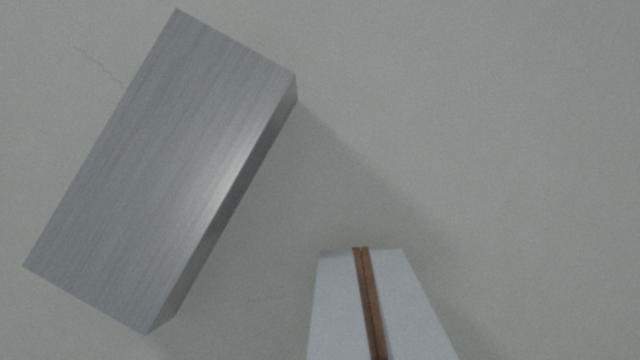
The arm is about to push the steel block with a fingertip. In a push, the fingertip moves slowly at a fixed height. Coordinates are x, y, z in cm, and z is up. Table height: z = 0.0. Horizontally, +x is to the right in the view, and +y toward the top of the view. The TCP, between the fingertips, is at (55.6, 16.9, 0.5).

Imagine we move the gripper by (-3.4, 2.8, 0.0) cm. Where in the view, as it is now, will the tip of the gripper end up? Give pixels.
(198, 138)

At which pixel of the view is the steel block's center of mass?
(175, 174)

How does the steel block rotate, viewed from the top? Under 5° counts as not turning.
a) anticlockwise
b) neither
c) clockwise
a

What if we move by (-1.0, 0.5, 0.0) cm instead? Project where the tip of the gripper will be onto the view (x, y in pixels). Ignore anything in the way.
(311, 248)

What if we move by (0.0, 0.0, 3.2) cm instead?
(375, 287)

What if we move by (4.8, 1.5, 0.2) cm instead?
(586, 198)
